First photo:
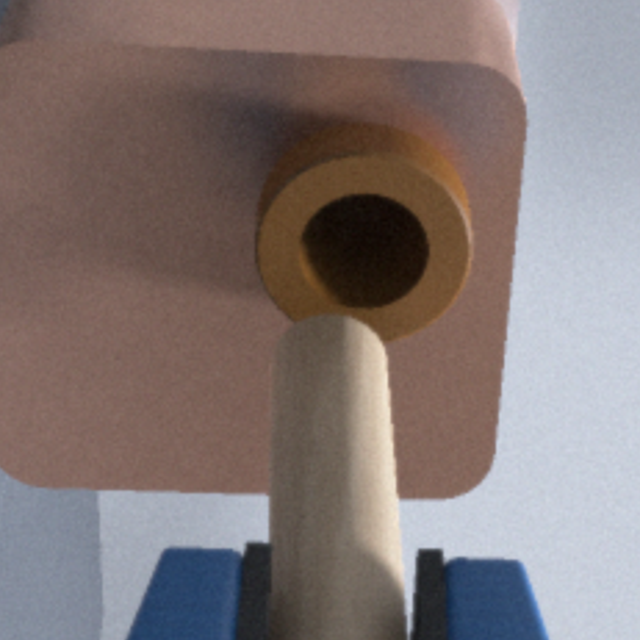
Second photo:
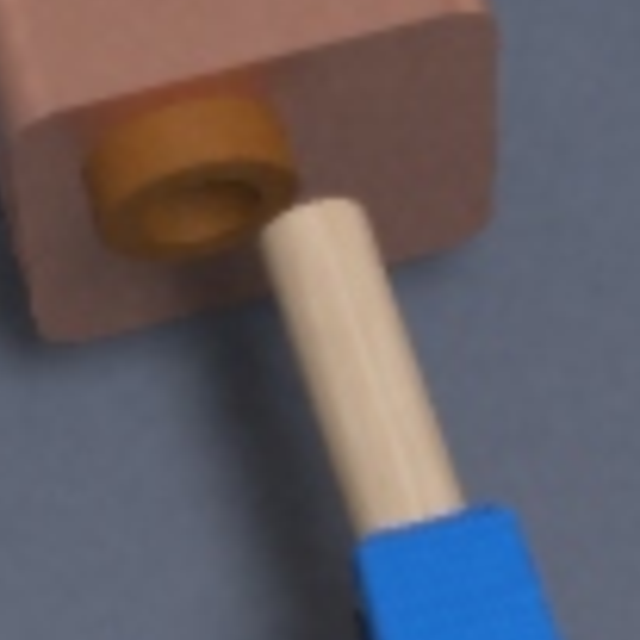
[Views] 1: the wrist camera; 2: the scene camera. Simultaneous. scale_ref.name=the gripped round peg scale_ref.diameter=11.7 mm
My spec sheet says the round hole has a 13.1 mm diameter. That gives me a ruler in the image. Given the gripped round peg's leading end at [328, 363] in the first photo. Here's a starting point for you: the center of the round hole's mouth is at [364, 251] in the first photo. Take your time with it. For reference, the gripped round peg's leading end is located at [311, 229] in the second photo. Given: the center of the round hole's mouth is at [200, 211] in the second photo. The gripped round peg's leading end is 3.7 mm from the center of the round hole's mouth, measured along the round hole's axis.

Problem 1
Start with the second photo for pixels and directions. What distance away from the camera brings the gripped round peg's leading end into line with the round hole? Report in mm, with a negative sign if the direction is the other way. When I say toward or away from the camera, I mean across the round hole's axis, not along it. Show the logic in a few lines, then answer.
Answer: The second photo: leading end at [311, 229], round hole at [200, 211]
The first photo: leading end at [328, 363], round hole at [364, 251]
Let g be the gap along the axis, d the offset away from the second photo's camera, and s the offset to the right in the second photo
s ≈ 10.7 mm
In the second photo it looks 5.1 mm out along the axis: 0.9 g + 0.44 d = 5.1
In the first photo it looks -3.8 mm across the axis (right is positive): -1.0 d + 0.03 s = -3.8
Solving: g = 3.7 mm, d = 4.1 mm
So: -4.1
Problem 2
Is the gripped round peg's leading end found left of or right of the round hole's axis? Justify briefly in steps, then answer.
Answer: Leading end at [311, 229], round hole at [200, 211]
Gap along the axis ≈ 3.7 mm
Pushed straight in, it lands at [302, 198]
Its miss has a component of 101.6 px right
Scale that way ≈ 9.53 px/mm
Offset = 101.6 / 9.53 = 10.7 mm
So: right
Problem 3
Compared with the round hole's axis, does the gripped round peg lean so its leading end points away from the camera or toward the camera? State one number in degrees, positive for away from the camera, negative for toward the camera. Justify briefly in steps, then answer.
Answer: If it were straight, the gripped round peg would be seen about 64° from end-on
It's seen about 63° from end-on
Its back end leans 64 - 63 = 1° toward the camera, so its leading end points away from the camera
So: 1
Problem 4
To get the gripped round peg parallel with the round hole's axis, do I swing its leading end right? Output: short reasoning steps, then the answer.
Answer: Leading end at [311, 229]
30 mm back along its center line: [395, 476]
If it were straight, that would be at [388, 481]
The difference has a component of 8.1 px right
At about 9.74 px/mm, that's 8.1 / 9.74 = 0.8 mm
Its back end leans asin(0.8 / 30) = 2° that way, so its leading end points left
So: yes
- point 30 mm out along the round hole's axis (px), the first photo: [366, 406]
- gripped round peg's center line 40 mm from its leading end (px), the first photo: [336, 612]
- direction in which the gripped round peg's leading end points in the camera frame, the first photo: [-0.10, -0.48, 0.87]
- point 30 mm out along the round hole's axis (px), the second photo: [274, 464]
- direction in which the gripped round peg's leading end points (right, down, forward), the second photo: [-0.28, -0.86, 0.42]
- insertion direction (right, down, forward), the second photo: [-0.26, -0.88, 0.40]
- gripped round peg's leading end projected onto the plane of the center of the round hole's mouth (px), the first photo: [329, 345]
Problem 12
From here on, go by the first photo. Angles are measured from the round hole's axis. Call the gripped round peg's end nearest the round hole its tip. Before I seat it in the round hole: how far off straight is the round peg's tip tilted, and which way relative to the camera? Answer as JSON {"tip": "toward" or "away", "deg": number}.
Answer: {"tip": "toward", "deg": 2}
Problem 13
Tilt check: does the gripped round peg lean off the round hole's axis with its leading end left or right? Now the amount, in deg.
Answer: left, 1 degree
